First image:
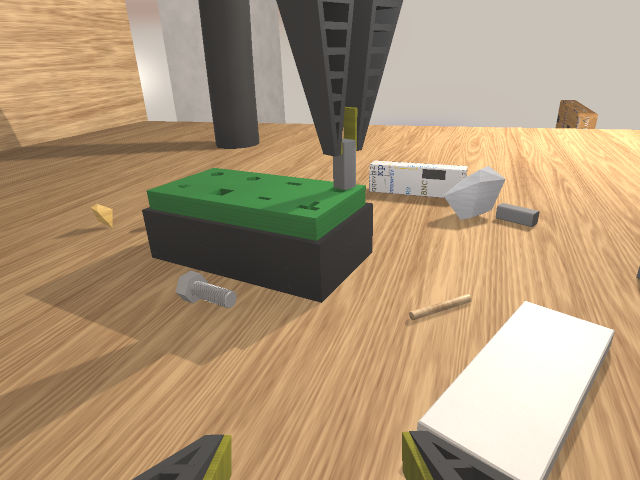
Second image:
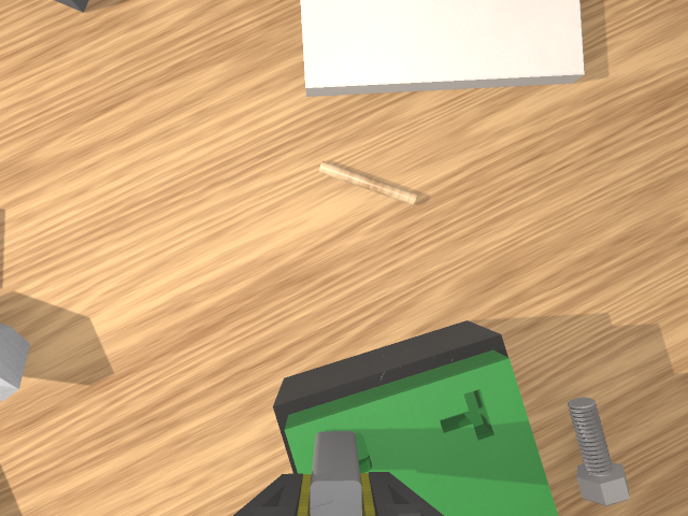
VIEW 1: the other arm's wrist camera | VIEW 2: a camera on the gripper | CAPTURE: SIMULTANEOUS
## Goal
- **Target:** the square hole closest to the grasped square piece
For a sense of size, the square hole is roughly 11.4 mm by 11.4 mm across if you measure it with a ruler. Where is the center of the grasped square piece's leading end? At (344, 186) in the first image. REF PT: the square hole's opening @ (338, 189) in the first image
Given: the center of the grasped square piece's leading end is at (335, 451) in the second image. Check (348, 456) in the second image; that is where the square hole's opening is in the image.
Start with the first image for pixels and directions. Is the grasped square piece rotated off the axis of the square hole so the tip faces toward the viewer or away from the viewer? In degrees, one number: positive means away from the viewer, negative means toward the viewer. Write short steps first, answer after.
If it were straight, the grasped square piece would be seen about 73° from end-on
It's seen about 74° from end-on
Its back end leans 74 - 73 = 1° away from the viewer, so its tip points toward the viewer
So: -1
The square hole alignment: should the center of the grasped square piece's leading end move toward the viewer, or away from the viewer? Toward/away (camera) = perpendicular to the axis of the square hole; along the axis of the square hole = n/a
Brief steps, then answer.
The first image: tip at (344, 186), square hole at (338, 189)
The second image: tip at (335, 451), square hole at (348, 456)
Let g be the gap along the axis, d the offset away from the first image's camera, and s the offset to the right in the first image
s ≈ 3.9 mm
In the first image it looks 1.6 mm out along the axis: 0.96 g + 0.29 d = 1.6
In the second image it looks -3.3 mm across the axis (right is positive): -0.79 d - 0.62 s = -3.3
Solving: g = 1.3 mm, d = 1.1 mm
So: toward
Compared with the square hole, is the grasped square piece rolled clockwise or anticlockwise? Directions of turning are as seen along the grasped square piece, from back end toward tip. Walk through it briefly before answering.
Across its tip, its midline runs from (338, 185) to (351, 188)
Matched to the square hole, that would run from (336, 185) to (352, 187)
So it's rolled about 17° clockwise
So: clockwise
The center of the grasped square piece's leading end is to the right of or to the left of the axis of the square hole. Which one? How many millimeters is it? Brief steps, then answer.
Tip at (344, 186), square hole at (338, 189)
Gap along the axis ≈ 1.3 mm
Pushed straight in, it lands at (344, 188)
Its miss has a component of 6.1 px to the right
Scale that way ≈ 1.54 px/mm
Offset = 6.1 / 1.54 = 4.0 mm
So: 4.0 mm right
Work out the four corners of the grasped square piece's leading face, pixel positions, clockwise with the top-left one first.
(332, 187), (344, 183), (356, 186), (345, 190)
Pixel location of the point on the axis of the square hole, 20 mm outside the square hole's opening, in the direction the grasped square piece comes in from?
(337, 158)
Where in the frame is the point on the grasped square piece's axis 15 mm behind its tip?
(344, 163)
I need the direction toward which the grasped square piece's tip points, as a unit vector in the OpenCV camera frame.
[0.03, 0.92, 0.39]
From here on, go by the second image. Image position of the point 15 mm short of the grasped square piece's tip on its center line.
(335, 476)
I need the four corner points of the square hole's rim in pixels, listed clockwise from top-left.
(323, 443), (361, 430), (373, 469), (335, 482)
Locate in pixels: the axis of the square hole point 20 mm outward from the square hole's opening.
(351, 490)
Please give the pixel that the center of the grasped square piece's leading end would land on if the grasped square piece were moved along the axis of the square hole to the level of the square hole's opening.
(335, 449)
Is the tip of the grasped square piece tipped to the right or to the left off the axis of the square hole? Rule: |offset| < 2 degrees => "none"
none
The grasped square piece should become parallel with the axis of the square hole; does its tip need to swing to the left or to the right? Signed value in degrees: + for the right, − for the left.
-1
